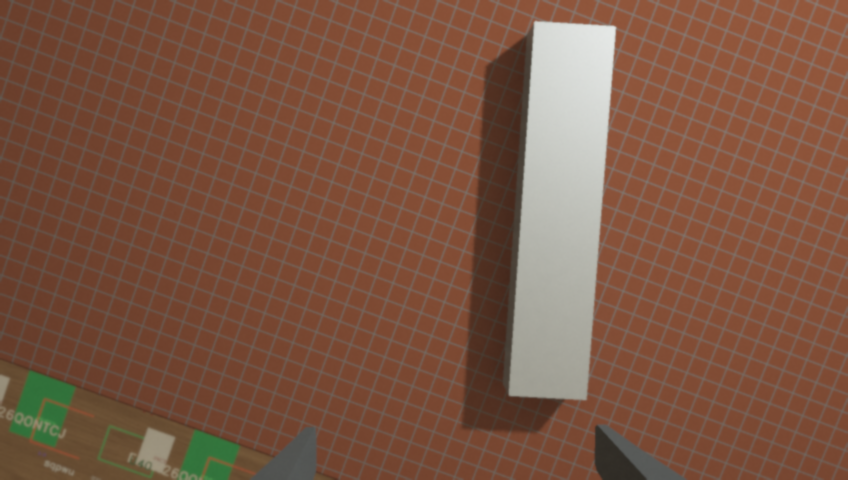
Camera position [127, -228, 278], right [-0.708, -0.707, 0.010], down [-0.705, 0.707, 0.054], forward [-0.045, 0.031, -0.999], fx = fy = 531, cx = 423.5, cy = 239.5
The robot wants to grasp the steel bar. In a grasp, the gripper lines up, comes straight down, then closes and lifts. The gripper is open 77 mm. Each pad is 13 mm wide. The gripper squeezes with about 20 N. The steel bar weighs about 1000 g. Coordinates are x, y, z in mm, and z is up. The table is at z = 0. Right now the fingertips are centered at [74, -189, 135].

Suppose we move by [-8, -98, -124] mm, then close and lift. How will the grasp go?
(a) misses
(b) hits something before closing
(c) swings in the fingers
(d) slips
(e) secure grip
e

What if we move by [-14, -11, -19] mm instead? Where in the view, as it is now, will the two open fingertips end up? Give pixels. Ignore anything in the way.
[385, 427] and [630, 425]

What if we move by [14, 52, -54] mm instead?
[221, 452] and [424, 450]

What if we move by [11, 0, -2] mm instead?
[289, 417] and [565, 415]

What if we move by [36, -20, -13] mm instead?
[283, 298] and [544, 297]

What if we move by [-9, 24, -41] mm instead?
[310, 459] and [526, 457]
